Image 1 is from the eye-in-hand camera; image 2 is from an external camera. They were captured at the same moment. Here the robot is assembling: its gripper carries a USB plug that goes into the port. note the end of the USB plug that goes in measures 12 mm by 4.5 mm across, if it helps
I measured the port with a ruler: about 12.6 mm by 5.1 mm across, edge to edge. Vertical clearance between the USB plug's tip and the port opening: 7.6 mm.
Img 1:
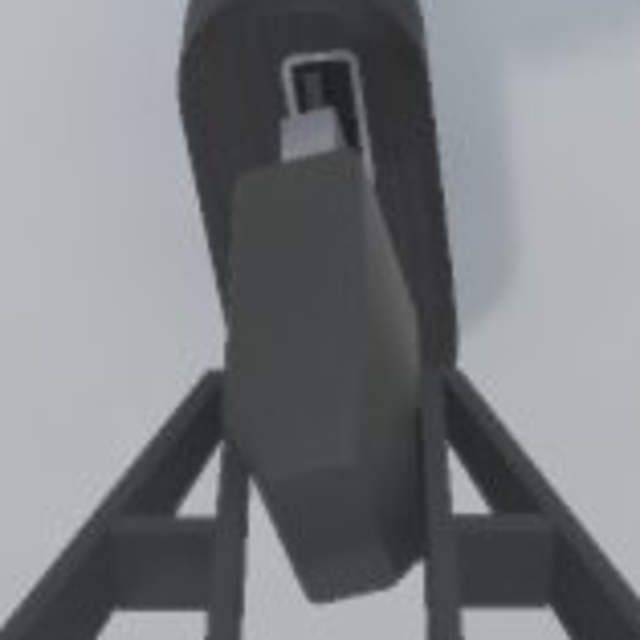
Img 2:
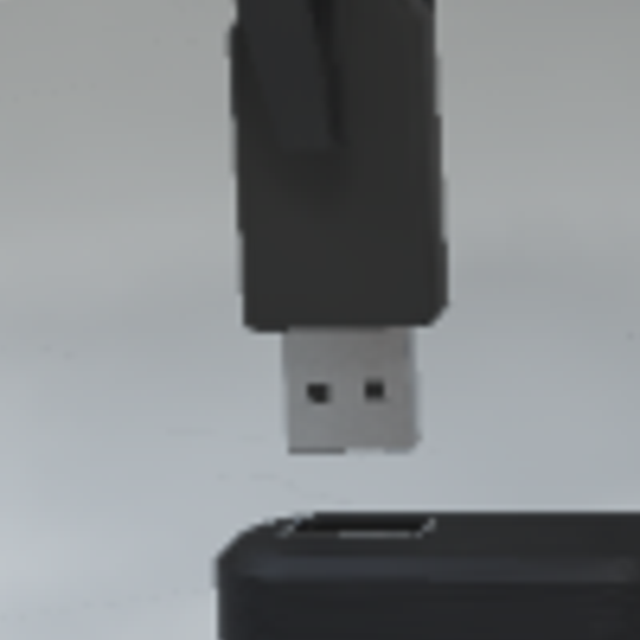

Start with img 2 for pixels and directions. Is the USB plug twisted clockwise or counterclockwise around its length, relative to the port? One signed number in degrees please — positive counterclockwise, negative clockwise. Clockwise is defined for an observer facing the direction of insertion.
9

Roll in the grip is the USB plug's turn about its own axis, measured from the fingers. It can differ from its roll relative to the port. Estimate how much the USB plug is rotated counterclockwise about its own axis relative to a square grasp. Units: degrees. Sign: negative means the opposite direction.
17

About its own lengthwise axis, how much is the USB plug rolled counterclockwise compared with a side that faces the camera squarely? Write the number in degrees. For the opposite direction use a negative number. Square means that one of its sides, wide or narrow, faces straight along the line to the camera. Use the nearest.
-10

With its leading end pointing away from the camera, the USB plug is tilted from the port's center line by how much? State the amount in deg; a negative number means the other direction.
0
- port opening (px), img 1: (329,124)
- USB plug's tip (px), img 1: (328,171)
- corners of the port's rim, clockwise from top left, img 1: (289,63), (348,57), (367,183), (310,189)
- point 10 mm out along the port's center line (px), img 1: (329,185)
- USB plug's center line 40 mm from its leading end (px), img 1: (330,480)
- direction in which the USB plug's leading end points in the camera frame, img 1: [-0.08, -0.63, 0.78]
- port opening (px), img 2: (357,528)
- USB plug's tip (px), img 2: (354,448)
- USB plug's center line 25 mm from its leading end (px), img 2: (340,181)
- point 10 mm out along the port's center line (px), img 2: (351,422)
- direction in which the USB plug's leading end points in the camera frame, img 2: [0.05, 1.00, 0.05]
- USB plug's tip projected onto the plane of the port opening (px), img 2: (358,529)
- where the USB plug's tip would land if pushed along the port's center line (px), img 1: (328,126)
